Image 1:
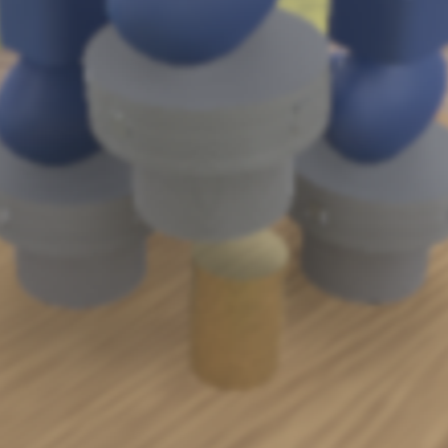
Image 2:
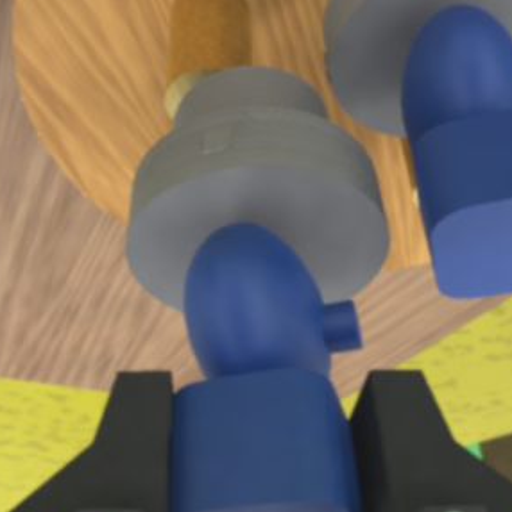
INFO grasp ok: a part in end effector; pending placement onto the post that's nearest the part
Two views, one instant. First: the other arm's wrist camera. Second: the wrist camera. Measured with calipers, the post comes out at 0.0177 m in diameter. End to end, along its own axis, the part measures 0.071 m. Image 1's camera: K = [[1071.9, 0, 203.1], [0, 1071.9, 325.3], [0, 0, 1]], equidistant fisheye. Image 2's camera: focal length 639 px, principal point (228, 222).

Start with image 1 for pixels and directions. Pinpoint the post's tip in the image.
(239, 250)

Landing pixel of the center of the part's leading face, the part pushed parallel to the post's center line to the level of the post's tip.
(212, 232)

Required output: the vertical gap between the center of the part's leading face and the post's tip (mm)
8

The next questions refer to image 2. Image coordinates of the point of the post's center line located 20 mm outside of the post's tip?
(209, 183)

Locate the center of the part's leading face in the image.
(250, 127)

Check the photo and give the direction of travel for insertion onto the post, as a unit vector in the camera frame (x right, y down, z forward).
[-0.01, -0.81, 0.58]

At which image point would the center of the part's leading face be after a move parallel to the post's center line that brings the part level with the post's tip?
(248, 97)

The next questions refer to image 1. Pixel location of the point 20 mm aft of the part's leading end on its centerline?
(209, 100)

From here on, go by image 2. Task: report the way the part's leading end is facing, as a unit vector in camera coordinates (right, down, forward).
[-0.01, -0.77, 0.64]

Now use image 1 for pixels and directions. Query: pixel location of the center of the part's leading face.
(213, 196)

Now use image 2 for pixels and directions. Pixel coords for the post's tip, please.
(210, 103)

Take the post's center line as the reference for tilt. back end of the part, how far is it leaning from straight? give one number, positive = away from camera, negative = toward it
-4°

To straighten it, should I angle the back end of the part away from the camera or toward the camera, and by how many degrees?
Away from the camera, 4 degrees

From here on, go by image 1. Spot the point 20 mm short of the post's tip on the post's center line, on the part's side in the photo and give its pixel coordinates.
(244, 156)

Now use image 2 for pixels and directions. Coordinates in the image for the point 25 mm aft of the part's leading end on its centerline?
(255, 232)

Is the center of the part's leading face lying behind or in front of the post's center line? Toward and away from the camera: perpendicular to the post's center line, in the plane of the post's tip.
in front

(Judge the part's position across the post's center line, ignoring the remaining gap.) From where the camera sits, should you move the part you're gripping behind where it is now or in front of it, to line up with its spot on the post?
Behind

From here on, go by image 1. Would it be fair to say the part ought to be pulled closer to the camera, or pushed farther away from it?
pulled

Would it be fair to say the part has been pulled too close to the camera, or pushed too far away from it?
pushed
